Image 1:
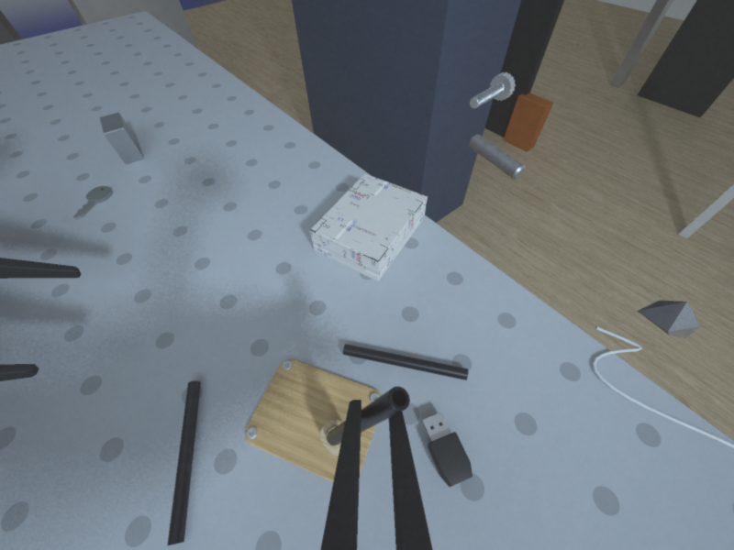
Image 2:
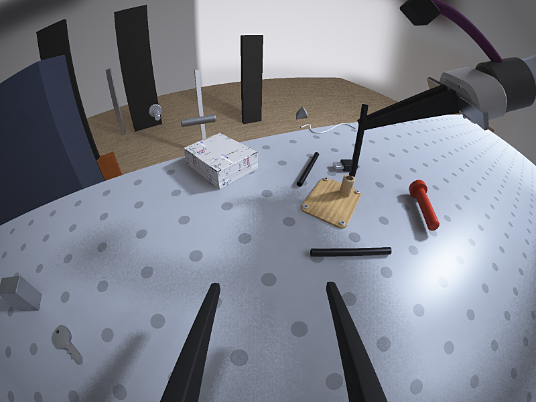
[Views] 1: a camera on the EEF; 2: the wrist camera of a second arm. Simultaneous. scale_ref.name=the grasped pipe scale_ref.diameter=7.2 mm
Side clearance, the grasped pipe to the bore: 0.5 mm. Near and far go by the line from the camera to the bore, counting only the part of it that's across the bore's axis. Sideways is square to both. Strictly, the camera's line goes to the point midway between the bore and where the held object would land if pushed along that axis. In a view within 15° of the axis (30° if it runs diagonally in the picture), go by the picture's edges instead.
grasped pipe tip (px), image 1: (333, 437)
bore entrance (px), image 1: (334, 434)
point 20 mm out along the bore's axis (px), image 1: (329, 426)
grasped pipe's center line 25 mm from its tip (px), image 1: (348, 428)
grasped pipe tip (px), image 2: (351, 175)
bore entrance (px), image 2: (349, 177)
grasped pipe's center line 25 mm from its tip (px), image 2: (356, 153)
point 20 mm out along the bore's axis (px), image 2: (353, 162)
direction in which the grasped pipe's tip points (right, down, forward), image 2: [-0.11, 0.92, 0.38]
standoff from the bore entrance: 3.1 mm
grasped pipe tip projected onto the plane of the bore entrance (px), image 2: (351, 177)
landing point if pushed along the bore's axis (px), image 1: (334, 438)
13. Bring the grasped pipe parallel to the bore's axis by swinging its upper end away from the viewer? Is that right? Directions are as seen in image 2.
no
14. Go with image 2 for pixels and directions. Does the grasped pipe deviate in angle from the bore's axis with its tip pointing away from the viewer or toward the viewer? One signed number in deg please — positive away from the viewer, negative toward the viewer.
-20
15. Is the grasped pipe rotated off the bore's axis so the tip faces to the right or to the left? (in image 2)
right
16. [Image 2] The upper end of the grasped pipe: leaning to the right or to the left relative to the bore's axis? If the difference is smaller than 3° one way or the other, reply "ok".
left
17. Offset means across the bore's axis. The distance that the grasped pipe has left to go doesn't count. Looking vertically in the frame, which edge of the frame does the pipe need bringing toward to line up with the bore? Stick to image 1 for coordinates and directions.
The top edge
